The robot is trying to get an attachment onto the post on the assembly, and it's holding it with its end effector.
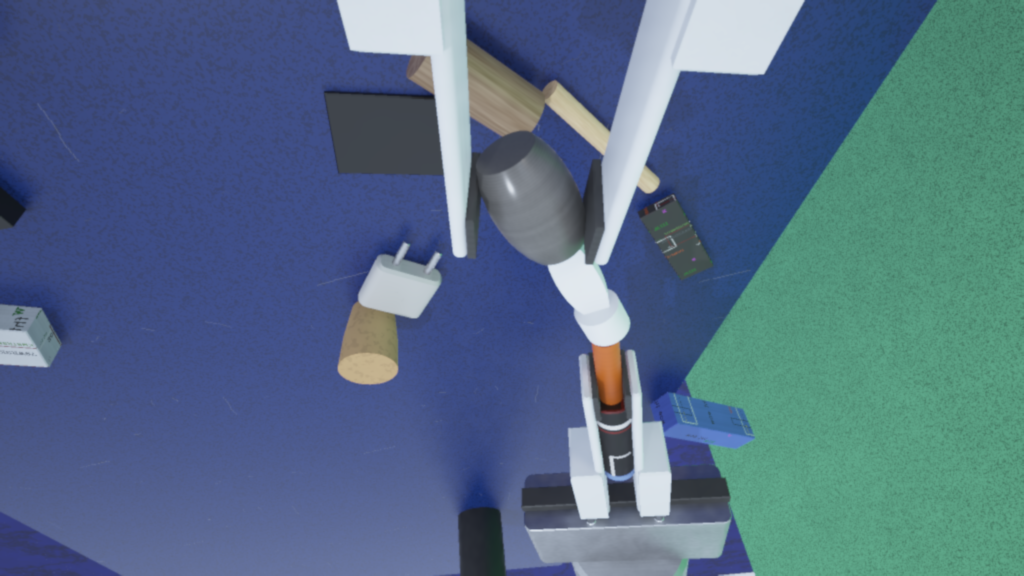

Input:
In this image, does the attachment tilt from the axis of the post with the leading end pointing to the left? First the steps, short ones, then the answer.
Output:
Leading end at (608, 327)
50 mm back along its center line: (542, 216)
If it were straight, that would be at (595, 202)
The difference has a component of 54.7 px to the left
At about 3.96 px/mm, that's 54.7 / 3.96 = 13.8 mm
Its rear end leans asin(13.8 / 50) = 16° that way, so its leading end points to the right
Answer: no
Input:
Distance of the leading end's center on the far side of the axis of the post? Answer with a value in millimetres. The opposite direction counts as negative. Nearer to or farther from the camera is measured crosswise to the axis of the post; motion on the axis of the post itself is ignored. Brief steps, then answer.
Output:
Leading end at (608, 327), post at (604, 336)
Gap along the axis ≈ 13.1 mm
Pushed straight on, it lands at (610, 352)
Its miss has a component of 16.1 px nearer to the camera
Scale that way ≈ 2.35 px/mm
Offset = 16.1 / 2.35 = 6.9 mm
Answer: -6.9
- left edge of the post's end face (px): (591, 337)
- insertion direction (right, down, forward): [0.19, 0.68, 0.71]
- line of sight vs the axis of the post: 38 degrees
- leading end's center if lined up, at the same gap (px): (602, 311)
